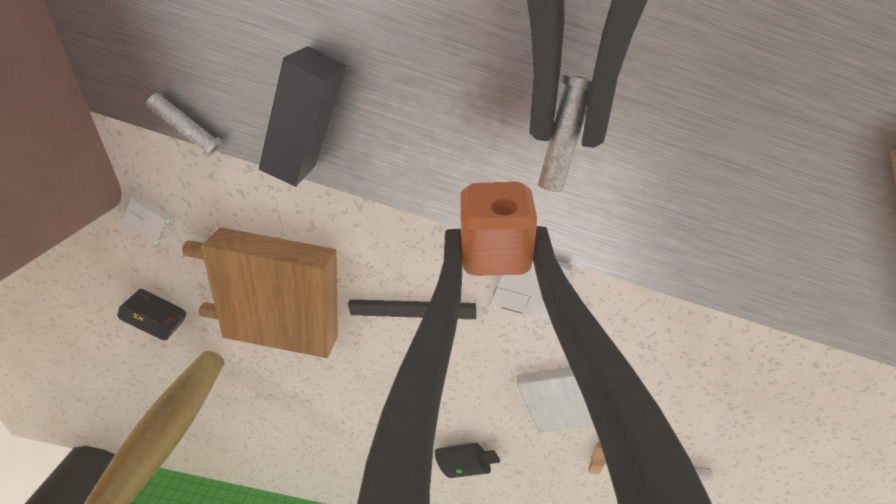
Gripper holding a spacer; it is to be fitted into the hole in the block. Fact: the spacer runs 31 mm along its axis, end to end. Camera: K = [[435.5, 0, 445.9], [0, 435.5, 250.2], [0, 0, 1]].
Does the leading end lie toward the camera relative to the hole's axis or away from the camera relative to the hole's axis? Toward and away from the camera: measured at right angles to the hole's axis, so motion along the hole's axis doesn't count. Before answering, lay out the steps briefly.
Leading end at (550, 186), hole at (504, 206)
Gap along the axis ≈ 3.9 mm
Pushed straight in, it lands at (548, 197)
Its miss has a component of 12.4 px away from the camera
Scale that way ≈ 2.01 px/mm
Offset = 12.4 / 2.01 = 6.2 mm
Answer: Away
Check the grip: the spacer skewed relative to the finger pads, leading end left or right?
Left
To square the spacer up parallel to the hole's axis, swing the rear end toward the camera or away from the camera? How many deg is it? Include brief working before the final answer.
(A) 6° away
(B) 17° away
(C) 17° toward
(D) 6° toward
If it were straight, the spacer would be seen about 55° from end-on
It's seen about 72° from end-on
Its rear end leans 72 - 55 = 17° away from the camera, so its leading end points toward the camera
Answer: C
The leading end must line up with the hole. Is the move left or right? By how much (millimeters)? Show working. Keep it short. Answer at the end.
Leading end at (550, 186), hole at (504, 206)
Gap along the axis ≈ 3.9 mm
Pushed straight in, it lands at (548, 197)
Its miss has a component of 43.5 px right
Scale that way ≈ 3.36 px/mm
Offset = 43.5 / 3.36 = 12.9 mm
Answer: 12.9 mm left
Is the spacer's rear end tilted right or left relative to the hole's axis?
Right
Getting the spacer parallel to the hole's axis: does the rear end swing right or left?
Left
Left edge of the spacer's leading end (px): (537, 184)
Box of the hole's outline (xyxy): [490, 198, 517, 215]
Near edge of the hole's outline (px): (503, 215)
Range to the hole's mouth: 13.2 cm
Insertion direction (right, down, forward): [0.05, 0.72, 0.69]
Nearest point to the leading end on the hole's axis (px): (504, 196)
